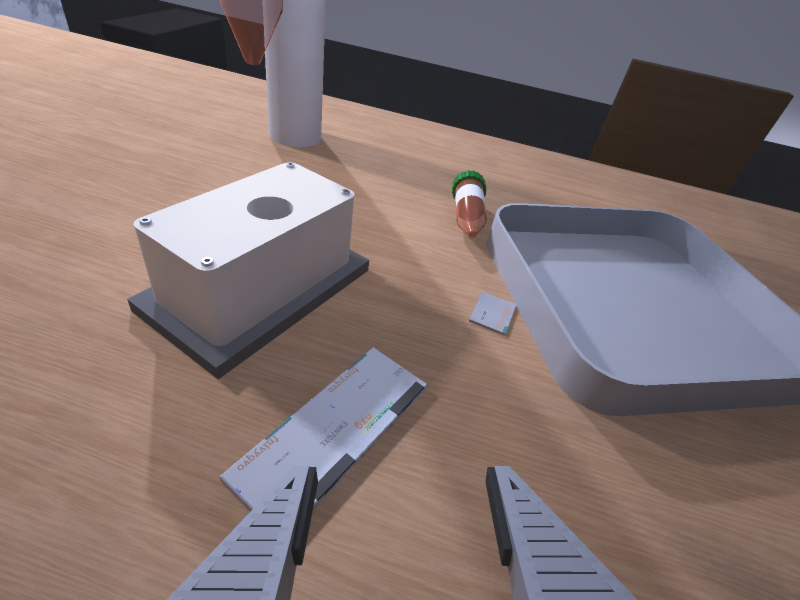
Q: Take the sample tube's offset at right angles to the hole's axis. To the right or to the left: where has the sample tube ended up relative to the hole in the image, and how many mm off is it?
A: To the left, 4.3 mm
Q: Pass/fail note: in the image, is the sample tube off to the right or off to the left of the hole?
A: Off to the left
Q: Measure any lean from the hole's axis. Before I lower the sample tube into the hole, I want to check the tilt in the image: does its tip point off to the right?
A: No
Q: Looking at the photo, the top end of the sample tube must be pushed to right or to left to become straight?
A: left
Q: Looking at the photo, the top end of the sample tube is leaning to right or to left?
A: right
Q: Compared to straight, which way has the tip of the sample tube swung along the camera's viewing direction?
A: Away from the camera
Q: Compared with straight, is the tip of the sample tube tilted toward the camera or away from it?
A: The tip is tilted 4° away from the camera.
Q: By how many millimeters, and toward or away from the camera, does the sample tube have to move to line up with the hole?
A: 3.6 mm away from the camera.
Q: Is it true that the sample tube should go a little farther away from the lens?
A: Yes
